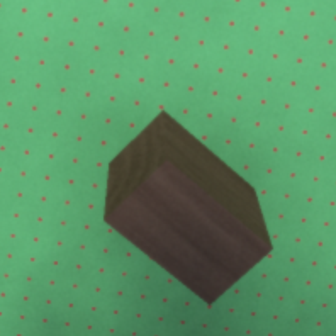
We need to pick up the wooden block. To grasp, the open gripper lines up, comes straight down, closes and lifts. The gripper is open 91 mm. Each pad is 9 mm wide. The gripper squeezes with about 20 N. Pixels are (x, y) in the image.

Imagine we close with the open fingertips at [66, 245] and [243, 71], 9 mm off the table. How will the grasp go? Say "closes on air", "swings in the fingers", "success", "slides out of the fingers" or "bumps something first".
success
